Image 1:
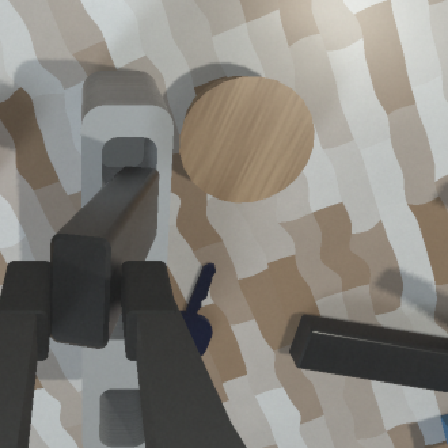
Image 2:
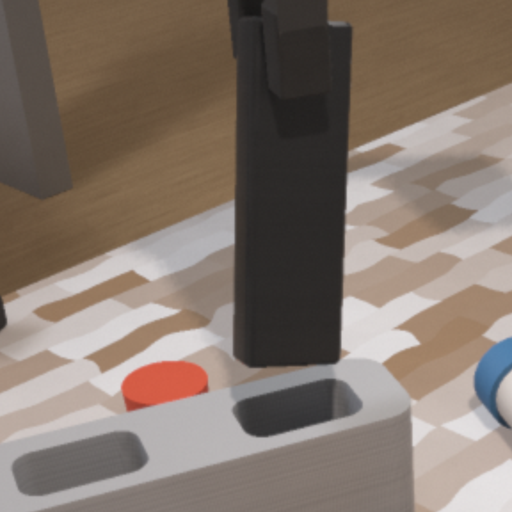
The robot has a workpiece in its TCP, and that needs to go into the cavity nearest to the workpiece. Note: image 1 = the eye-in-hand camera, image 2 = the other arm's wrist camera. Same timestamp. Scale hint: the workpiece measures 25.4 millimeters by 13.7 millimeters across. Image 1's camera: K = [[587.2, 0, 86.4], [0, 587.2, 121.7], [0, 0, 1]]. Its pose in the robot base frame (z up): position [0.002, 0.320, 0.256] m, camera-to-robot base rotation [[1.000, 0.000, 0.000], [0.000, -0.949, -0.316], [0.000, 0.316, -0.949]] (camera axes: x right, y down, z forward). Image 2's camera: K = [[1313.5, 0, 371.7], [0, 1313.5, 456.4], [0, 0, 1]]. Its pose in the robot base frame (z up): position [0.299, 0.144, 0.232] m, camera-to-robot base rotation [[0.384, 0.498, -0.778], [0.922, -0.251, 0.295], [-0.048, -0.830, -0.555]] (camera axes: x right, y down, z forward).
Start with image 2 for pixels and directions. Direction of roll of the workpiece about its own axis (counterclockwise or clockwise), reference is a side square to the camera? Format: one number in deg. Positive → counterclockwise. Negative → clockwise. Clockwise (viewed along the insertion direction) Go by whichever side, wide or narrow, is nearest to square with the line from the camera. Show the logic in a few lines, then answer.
Across its tip, its midline runs from [242, 363] to [330, 359]
Square to the camera, that would run from [240, 360] to [333, 362]
So it's rolled about 19° counterclockwise
=> 19
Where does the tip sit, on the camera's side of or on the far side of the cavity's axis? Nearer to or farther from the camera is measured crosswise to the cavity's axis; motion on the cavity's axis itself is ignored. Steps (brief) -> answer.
Image 2: tip at [286, 361], cavity at [297, 407]
Image 1: tip at [139, 202], cavity at [129, 177]
Let g be the gap along the axis, d the offset away from image 2's camera, and s the offset to the right in image 2
s ≈ -1.6 mm
In image 2 it looks 11.7 mm out along the axis: 0.85 g + 0.52 d = 11.7
In image 1 it looks 2.1 mm across the axis (right is positive): -0.89 d + 0.45 s = 2.1
Solving: g = 15.7 mm, d = -3.2 mm
=> camera's side
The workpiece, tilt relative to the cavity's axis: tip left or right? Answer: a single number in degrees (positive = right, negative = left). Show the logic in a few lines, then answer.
Tip at [286, 361]
50 mm back along its center line: [291, 158]
If it were straight, that would be at [268, 173]
The difference has a component of 25.0 px right
At about 4.23 px/mm, that's 25.0 / 4.23 = 5.9 mm
Its tail end leans asin(5.9 / 50) = 7° that way, so its tip points left
=> -7
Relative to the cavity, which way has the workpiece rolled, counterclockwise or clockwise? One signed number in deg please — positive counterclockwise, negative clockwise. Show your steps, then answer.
Across its tip, its midline runs from [242, 363] to [330, 359]
Matched to the cavity, that would run from [242, 363] to [330, 359]
So it's rolled about 0°
=> 0
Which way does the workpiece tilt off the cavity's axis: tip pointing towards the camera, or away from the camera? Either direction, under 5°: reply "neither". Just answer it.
towards
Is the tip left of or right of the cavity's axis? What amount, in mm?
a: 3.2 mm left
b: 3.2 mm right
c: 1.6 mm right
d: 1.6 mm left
d
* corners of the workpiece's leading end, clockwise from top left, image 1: [123, 168], [157, 170], [154, 236], [121, 232]
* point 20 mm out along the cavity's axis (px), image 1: [133, 201]
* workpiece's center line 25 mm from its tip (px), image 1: [126, 221]
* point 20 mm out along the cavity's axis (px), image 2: [290, 339]
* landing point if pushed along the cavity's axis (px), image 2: [291, 413]
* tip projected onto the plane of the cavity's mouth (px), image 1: [135, 183]
